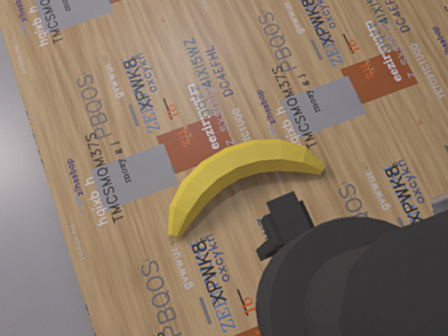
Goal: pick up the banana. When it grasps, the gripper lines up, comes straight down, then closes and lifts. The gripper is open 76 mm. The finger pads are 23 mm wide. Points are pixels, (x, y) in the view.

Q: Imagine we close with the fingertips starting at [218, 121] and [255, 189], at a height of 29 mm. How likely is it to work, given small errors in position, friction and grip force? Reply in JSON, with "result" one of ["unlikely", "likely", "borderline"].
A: {"result": "unlikely"}
